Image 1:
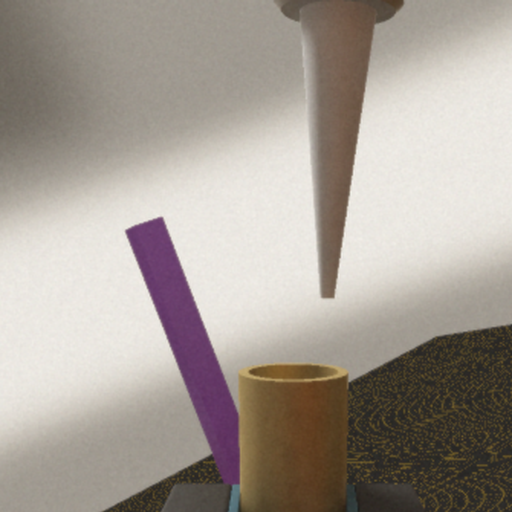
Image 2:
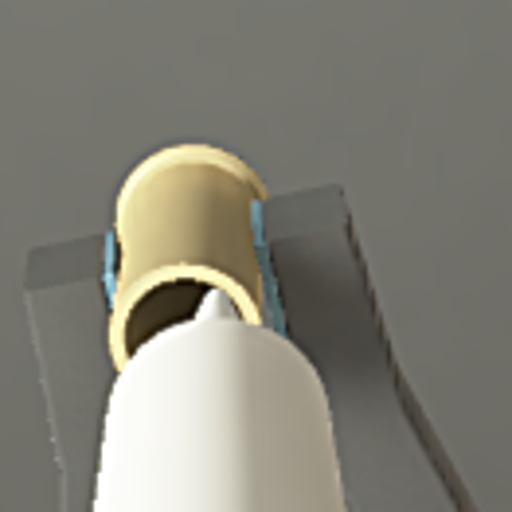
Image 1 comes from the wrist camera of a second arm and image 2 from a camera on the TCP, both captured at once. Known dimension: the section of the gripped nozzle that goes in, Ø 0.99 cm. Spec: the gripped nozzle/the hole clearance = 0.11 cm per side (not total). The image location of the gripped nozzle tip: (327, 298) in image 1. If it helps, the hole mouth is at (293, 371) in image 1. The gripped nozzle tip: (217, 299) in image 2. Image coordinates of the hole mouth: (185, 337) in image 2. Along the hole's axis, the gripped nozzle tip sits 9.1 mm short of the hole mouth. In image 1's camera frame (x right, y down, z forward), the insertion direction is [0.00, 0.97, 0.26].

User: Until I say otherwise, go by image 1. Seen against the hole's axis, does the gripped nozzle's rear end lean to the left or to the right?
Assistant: Right
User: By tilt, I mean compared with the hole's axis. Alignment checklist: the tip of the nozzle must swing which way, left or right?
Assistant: right
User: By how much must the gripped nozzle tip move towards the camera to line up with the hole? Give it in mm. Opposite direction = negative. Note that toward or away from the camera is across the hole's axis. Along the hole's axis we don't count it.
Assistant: 6.1
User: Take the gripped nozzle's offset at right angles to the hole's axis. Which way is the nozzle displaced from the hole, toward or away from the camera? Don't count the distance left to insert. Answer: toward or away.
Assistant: away
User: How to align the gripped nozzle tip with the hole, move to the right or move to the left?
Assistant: Left
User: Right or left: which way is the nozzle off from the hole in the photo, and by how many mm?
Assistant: Right, 4.5 mm
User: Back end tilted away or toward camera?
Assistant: away
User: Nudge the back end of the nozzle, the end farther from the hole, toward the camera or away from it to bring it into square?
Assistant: Toward the camera
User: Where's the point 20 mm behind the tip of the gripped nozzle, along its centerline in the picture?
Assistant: (333, 145)
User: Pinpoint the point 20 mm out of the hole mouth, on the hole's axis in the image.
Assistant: (293, 215)
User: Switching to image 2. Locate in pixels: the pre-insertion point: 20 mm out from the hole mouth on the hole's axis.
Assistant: (179, 413)
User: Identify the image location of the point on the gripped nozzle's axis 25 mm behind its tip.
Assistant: (218, 378)
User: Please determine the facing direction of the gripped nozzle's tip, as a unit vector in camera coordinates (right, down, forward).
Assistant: [0.00, -0.35, 0.94]
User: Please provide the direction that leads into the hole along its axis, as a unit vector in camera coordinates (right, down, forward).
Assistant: [0.02, -0.41, 0.91]
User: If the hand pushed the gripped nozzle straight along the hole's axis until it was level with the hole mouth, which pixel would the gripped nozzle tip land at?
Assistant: (219, 269)
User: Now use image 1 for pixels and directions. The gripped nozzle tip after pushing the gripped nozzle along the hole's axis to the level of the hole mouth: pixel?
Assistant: (326, 364)
